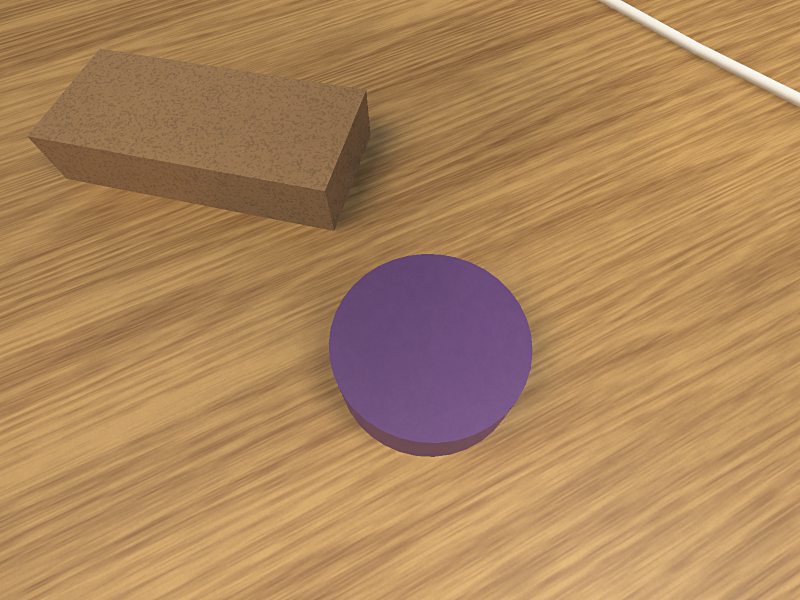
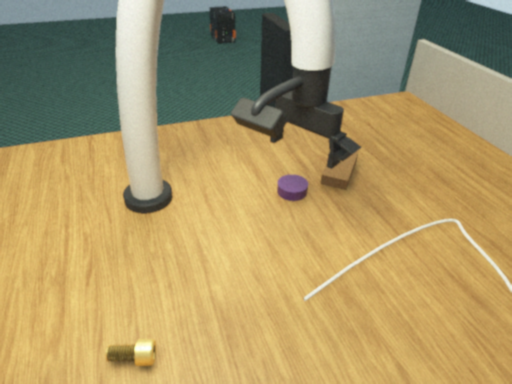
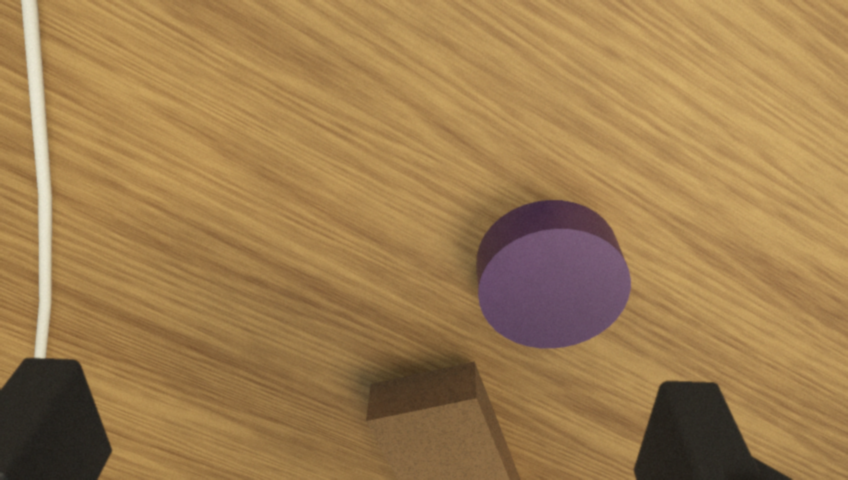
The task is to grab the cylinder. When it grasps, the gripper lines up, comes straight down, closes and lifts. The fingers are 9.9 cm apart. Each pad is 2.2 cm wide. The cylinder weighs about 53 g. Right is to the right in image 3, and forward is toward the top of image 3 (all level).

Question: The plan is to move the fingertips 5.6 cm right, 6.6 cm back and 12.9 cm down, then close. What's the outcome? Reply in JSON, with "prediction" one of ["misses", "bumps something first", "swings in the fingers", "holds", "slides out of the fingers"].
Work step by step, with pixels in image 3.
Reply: Open fingertips: (426, 277) and (674, 285)
Their height above the table: 1.6 cm
Way in: clear.
The fingers overlap it by 0.6 cm from their tips.
Width at the pads: 5.8 cm
Once gripped, the pads press on it head-on.
Weight: about 53 g
Center of mass: (550, 276), 0.1 cm horizontally from the middle of where it's gripped
The pads can hold that.
Answer: {"prediction": "holds"}

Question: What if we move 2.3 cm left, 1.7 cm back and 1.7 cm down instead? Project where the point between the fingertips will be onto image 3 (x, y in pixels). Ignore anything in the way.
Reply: (274, 409)
